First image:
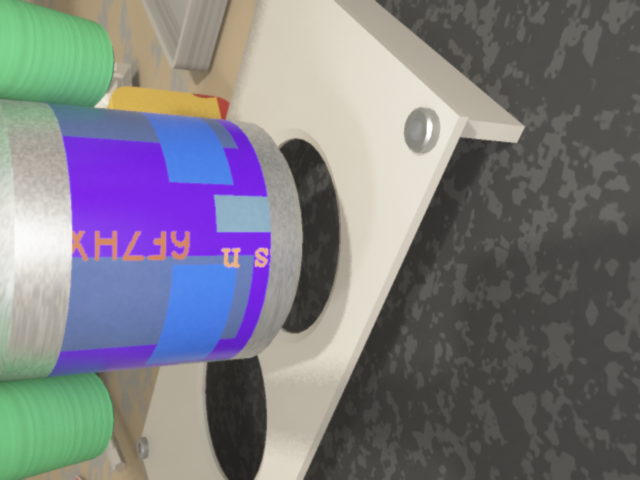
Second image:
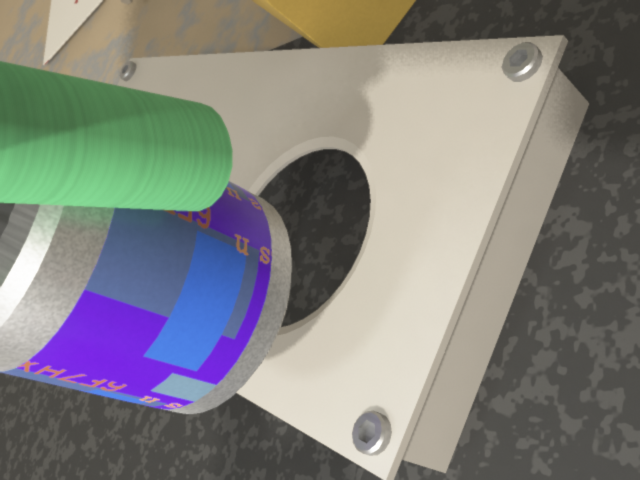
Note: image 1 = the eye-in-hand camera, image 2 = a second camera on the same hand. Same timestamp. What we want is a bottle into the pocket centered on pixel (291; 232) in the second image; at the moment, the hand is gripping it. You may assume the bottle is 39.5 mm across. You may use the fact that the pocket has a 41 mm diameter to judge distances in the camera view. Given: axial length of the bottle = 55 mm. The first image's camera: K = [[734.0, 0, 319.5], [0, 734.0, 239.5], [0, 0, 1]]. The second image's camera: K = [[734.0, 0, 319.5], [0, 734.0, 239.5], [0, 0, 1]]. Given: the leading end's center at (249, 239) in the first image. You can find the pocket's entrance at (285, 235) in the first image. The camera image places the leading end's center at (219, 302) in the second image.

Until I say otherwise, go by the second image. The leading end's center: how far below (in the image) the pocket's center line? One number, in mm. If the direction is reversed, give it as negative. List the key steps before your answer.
Leading end at (219, 302), pocket at (291, 232)
Gap along the axis ≈ 18.6 mm
Pushed straight in, it lands at (292, 333)
Its miss has a component of 90.0 px toward the bottom of the picture
Scale that way ≈ 5.0 px/mm
Offset = 90.0 / 5.0 = 18.0 mm
Answer: 18.0
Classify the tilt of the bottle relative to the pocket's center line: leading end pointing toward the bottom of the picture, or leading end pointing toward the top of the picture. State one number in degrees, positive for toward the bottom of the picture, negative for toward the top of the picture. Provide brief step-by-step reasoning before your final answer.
Leading end at (219, 302)
30 mm back along its center line: (65, 245)
If it were straight, that would be at (67, 237)
The difference has a component of 7.9 px toward the bottom of the picture
At about 6.75 px/mm, that's 7.9 / 6.75 = 1.2 mm
Its rear end leans asin(1.2 / 30) = 2° that way, so its leading end points toward the top of the picture
Answer: -2
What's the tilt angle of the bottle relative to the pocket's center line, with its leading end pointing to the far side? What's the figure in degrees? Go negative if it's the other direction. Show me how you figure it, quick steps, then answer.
If it were straight, the bottle would be seen about 55° from end-on
It's seen about 54° from end-on
Its rear end leans 55 - 54 = 1° to the near side, so its leading end points to the far side
Answer: 1
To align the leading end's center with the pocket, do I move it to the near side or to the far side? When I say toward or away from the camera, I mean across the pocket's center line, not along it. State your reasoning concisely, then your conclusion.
The second image: leading end at (219, 302), pocket at (291, 232)
The first image: leading end at (249, 239), pocket at (285, 235)
Let g be the gap along the axis, d the offset away from the second image's camera, and s the offset downward in the second image
s ≈ 18.0 mm
In the second image it looks 5.1 mm out along the axis: 0.79 g + 0.61 d - 0.05 s = 5.1
In the first image it looks 0.8 mm across the axis (down is positive): 0.76 d + 0.65 s = 0.8
Solving: g = 18.7 mm, d = -14.3 mm
Answer: far side
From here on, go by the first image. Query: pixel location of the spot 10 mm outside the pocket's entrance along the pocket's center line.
(241, 235)
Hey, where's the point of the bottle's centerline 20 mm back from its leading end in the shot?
(133, 239)
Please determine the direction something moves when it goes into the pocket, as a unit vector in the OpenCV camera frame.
[0.87, 0.01, 0.49]
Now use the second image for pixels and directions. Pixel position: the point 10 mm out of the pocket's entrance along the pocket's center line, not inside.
(256, 213)
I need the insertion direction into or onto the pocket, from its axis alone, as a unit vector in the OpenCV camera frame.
[0.67, 0.38, 0.64]
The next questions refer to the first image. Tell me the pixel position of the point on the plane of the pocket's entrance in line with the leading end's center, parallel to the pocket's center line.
(342, 240)
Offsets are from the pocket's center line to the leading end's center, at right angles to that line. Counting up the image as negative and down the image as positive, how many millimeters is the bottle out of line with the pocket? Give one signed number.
+0.9 mm
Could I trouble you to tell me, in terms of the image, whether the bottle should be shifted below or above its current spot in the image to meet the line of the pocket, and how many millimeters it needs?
Above, 0.9 mm
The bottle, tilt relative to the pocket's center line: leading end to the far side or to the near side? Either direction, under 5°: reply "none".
none
